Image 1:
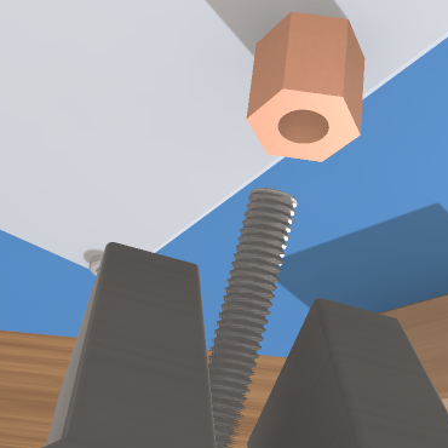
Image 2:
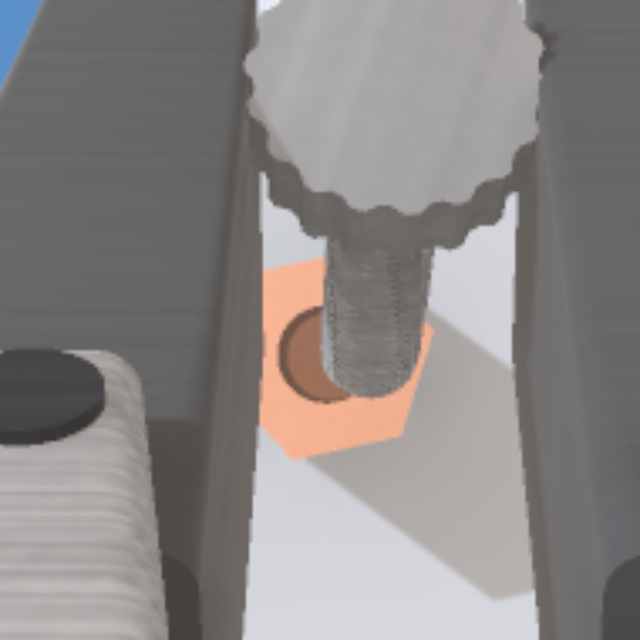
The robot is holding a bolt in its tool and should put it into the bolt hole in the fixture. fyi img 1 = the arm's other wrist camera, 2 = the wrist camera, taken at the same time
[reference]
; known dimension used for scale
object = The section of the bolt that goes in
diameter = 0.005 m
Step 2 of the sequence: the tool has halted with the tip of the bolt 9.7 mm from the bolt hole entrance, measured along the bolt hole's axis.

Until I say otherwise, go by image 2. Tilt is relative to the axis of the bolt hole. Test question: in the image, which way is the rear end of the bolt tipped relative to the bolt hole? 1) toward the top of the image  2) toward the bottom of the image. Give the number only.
1

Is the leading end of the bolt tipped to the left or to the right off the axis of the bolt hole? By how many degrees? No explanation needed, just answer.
2° left

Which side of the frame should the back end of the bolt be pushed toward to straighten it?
Left
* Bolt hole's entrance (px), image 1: (303, 127)
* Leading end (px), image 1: (274, 196)
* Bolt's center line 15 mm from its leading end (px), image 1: (237, 342)
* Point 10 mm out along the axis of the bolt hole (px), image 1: (296, 205)
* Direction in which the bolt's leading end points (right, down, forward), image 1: [0.26, -0.96, 0.11]
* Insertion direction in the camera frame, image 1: [0.15, -0.88, 0.45]
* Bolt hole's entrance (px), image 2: (326, 354)
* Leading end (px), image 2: (369, 354)
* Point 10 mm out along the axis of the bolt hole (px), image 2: (323, 353)
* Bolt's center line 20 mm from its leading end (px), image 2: (386, 186)
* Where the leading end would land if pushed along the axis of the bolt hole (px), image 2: (369, 355)
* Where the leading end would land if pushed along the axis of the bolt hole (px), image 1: (282, 120)

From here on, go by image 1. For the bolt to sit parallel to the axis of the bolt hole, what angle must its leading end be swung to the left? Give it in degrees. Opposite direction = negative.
+8

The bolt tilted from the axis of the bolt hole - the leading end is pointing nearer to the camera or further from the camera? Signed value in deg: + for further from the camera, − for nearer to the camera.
-19

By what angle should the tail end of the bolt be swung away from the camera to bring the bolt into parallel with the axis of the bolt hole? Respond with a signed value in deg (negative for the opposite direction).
-19
